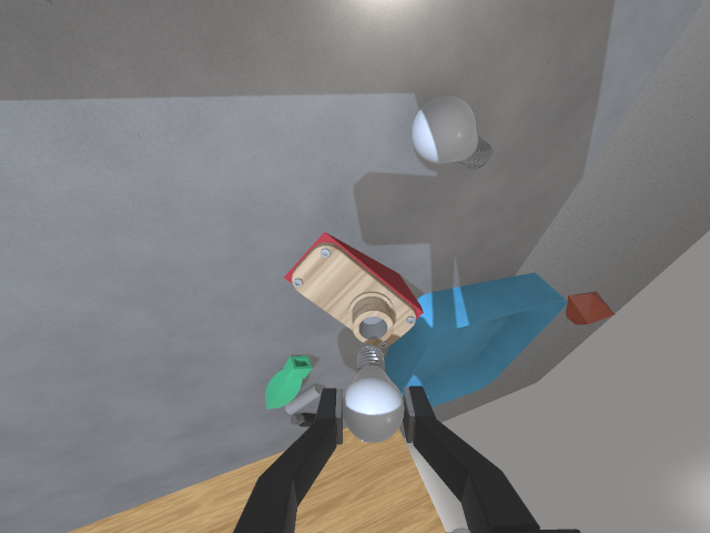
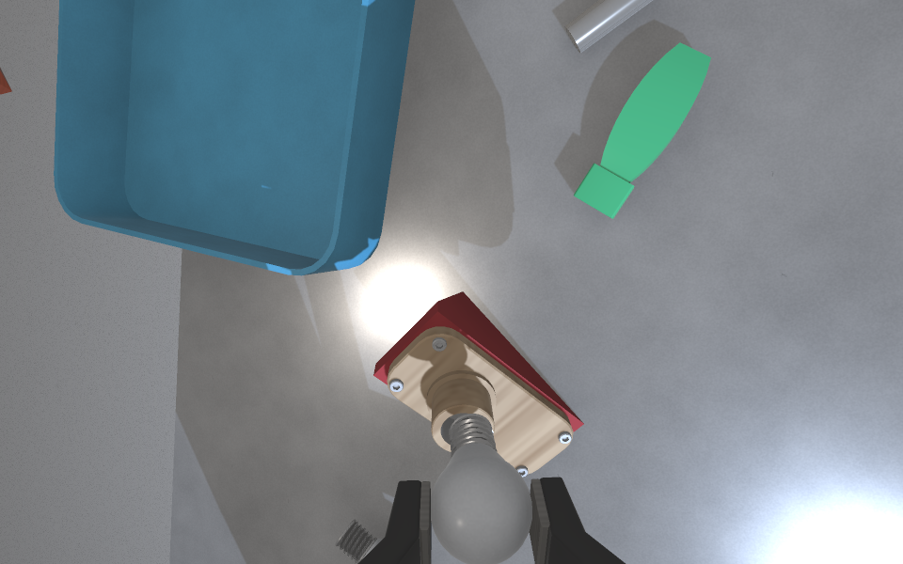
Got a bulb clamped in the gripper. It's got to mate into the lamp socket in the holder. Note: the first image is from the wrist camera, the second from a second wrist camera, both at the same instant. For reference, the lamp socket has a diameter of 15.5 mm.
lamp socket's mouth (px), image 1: (373, 328)
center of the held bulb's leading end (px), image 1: (370, 355)
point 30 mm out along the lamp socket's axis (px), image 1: (378, 370)
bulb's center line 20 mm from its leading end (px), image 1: (371, 387)
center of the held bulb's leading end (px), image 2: (470, 429)
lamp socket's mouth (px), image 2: (463, 430)
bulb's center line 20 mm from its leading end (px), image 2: (476, 477)
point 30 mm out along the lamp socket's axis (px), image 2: (467, 504)
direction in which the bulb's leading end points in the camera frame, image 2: [-0.05, -0.39, 0.92]
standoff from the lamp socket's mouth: 9.9 mm
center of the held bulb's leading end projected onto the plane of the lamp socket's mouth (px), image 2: (469, 409)
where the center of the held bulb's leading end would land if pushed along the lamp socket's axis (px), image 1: (369, 342)

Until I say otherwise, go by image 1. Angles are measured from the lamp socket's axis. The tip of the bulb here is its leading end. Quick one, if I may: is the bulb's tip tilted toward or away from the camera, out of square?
Toward

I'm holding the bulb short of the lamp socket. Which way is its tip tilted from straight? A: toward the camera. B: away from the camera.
A

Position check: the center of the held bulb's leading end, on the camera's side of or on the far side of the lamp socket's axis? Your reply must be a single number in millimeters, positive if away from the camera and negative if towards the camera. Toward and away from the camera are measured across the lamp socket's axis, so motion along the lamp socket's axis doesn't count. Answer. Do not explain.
+9.1

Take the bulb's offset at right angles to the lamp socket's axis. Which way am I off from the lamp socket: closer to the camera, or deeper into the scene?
Deeper into the scene.

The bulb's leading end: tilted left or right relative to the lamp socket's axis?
right

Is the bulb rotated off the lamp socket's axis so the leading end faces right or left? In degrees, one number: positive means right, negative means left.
+2
